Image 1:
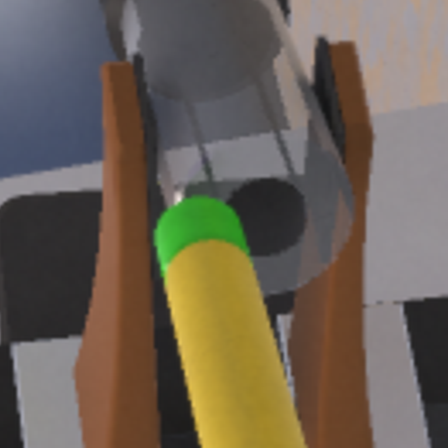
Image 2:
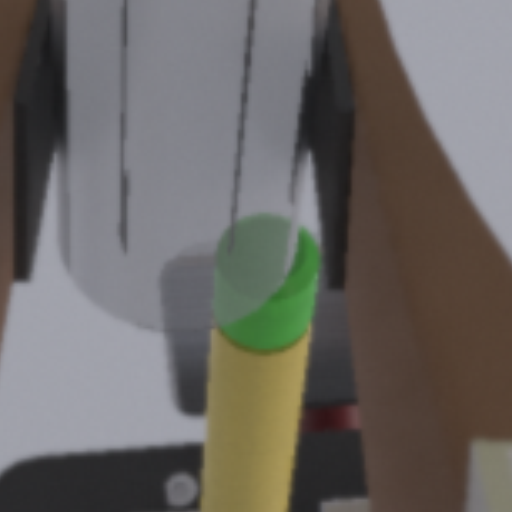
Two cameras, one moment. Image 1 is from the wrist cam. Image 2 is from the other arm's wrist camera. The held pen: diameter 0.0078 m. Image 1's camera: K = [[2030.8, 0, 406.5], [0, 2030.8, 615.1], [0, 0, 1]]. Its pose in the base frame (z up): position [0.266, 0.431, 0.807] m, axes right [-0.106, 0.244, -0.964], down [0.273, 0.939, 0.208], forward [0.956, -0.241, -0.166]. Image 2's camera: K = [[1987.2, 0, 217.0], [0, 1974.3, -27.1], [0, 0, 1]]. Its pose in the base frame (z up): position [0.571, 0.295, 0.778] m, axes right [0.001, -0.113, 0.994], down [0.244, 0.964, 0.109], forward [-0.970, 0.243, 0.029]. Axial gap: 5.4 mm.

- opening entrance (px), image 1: (264, 217)
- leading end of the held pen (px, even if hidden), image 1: (197, 230)
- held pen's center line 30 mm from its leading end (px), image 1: (244, 413)
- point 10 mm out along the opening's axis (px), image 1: (283, 273)
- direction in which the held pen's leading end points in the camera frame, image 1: [-0.20, -0.62, 0.76]
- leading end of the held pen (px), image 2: (268, 249)
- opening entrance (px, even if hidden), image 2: (177, 232)
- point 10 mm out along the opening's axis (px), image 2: (173, 308)
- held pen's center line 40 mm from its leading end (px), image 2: (245, 490)
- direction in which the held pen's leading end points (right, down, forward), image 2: [0.03, -0.65, -0.76]
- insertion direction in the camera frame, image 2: [0.05, -0.67, -0.74]
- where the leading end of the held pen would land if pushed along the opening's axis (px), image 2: (273, 207)
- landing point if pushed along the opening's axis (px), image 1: (189, 201)

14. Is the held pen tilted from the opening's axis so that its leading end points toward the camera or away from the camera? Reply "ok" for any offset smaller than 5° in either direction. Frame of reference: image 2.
ok

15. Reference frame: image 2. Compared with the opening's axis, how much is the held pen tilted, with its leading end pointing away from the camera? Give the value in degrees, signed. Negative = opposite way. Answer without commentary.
-1.7

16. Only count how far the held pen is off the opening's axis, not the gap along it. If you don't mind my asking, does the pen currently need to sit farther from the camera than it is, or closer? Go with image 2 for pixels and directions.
closer

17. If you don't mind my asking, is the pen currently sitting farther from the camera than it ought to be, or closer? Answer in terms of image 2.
farther

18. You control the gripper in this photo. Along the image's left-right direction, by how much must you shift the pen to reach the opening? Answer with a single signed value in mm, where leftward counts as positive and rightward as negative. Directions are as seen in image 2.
+6.7 mm

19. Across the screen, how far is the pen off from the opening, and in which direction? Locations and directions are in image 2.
6.7 mm to the right
